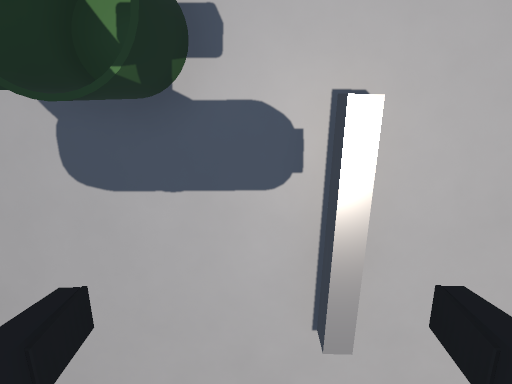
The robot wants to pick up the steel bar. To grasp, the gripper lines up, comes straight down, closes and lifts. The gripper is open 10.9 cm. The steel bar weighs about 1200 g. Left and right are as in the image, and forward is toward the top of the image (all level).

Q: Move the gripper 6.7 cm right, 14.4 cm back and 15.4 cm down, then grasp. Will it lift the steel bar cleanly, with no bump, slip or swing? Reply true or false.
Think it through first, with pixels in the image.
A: Open fingertips: [272, 343] and [397, 343]
Their height above the table: 1.6 cm
Way in: clear.
The fingers overlap it by 1.4 cm from their tips.
Width at the pads: 2.4 cm
Once gripped, the pads press on it head-on.
Weight: about 1200 g
Center of mass: [345, 231], 10.3 cm horizontally from the middle of where it's gripped
That's more twist than the pads can resist.
Answer: false

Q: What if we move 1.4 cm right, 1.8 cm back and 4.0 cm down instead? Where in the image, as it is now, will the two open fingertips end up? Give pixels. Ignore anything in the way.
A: [169, 288] and [412, 287]

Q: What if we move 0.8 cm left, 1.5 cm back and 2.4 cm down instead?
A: [104, 303] and [375, 302]

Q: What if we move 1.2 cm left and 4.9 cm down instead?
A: [116, 242] and [352, 241]

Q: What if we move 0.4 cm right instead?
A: [102, 306] and [442, 305]

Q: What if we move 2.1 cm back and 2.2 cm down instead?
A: [124, 319] and [396, 318]

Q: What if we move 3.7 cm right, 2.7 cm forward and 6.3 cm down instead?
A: [223, 179] and [452, 177]

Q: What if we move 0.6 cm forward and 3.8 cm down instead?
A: [131, 240] and [389, 239]

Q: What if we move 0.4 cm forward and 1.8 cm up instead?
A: [58, 334] and [465, 333]
